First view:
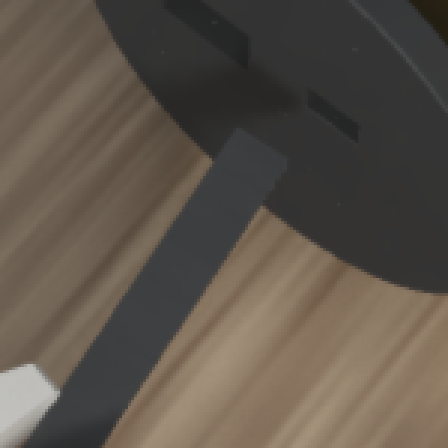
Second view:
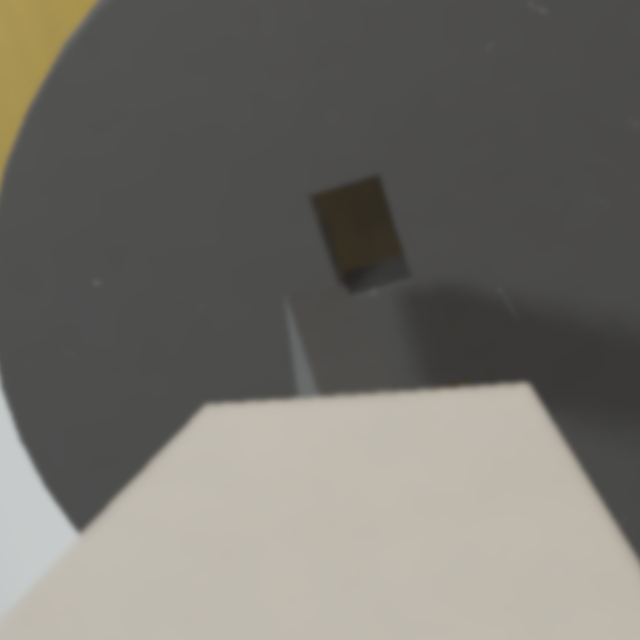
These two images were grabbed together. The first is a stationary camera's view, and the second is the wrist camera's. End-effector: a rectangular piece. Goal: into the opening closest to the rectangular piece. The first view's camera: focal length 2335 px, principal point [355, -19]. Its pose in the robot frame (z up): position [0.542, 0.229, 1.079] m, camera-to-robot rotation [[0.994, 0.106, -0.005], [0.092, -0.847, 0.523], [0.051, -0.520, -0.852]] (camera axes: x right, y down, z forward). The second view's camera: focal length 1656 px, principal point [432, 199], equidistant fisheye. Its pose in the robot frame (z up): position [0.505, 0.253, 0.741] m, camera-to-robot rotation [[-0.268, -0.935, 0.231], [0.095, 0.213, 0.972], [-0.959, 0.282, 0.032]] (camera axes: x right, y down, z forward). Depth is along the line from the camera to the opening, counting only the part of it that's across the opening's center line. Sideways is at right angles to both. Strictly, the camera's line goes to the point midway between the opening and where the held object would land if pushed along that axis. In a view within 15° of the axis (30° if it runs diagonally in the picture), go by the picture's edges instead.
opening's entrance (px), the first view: [331, 115]
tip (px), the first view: [261, 148]
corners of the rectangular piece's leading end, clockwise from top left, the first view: [237, 126], [289, 160], [285, 169], [234, 136]
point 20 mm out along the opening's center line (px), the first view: [248, 202]
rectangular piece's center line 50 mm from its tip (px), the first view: [79, 421]
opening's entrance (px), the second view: [362, 238]
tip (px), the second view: [321, 342]
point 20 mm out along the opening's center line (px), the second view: [370, 327]
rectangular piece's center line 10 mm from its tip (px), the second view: [334, 374]
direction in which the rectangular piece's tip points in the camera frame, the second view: [-0.16, -0.18, 0.97]
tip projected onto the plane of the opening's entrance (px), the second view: [320, 281]
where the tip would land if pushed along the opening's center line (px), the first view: [317, 89]

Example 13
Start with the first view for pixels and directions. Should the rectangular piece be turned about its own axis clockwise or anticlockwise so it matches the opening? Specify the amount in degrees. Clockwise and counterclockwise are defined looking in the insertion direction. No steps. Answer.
anticlockwise, 11 deg

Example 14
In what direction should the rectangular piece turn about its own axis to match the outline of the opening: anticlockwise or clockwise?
anticlockwise

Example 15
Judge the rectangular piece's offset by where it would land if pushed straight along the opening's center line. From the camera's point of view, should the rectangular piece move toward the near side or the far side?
Toward the far side.

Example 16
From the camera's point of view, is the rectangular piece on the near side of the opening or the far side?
The near side.

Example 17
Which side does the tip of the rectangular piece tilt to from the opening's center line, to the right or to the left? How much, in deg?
left, 10 deg

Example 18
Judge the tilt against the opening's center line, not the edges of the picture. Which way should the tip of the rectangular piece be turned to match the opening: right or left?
Right

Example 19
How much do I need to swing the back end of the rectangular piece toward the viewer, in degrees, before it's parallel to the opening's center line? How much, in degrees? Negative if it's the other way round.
5

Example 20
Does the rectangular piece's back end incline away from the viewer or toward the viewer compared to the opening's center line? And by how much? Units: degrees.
away, 5 deg

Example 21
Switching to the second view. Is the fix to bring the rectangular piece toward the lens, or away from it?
Toward the lens, 4 mm.

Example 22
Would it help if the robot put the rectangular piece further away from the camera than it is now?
No
